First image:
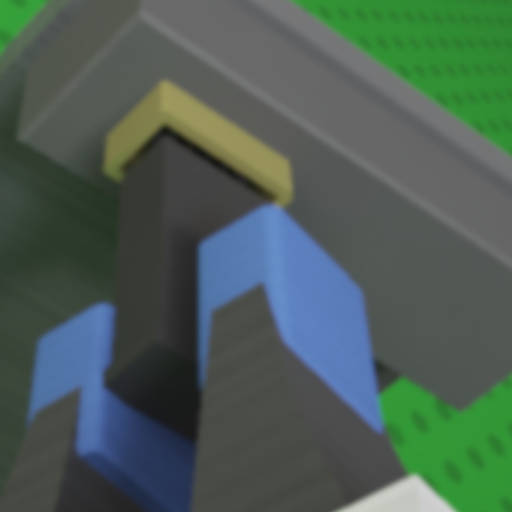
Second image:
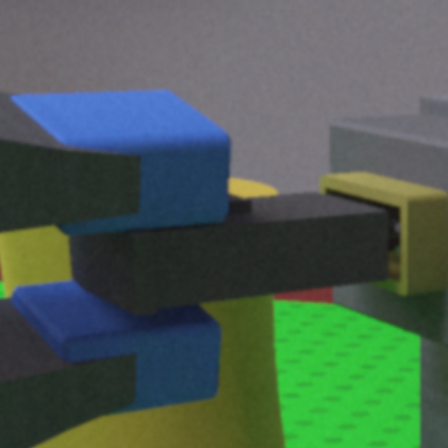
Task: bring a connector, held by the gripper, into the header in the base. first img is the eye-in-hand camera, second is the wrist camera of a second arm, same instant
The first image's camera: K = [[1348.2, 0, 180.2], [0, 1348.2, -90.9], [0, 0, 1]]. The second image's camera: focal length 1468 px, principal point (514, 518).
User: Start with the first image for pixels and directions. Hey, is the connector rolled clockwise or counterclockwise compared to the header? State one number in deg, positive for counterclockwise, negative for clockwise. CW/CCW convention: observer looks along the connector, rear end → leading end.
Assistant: 0

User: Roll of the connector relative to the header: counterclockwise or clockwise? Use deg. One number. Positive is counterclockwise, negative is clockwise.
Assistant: 0

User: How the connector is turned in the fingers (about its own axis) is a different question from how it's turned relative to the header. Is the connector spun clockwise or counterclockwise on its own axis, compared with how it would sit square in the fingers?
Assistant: counterclockwise
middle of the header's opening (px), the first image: (199, 183)
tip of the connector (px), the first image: (198, 190)
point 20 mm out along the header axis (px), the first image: (200, 320)
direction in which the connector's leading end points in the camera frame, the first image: [0.00, -0.48, 0.88]
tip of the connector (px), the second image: (352, 234)
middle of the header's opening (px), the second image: (362, 233)
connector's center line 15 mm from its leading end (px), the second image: (230, 246)
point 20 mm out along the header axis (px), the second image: (197, 250)
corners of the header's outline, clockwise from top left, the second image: (325, 186), (400, 206), (401, 282), (326, 258)
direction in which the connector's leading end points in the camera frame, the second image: [0.80, -0.20, 0.56]
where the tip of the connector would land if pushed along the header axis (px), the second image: (362, 233)
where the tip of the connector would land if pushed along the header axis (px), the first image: (198, 183)
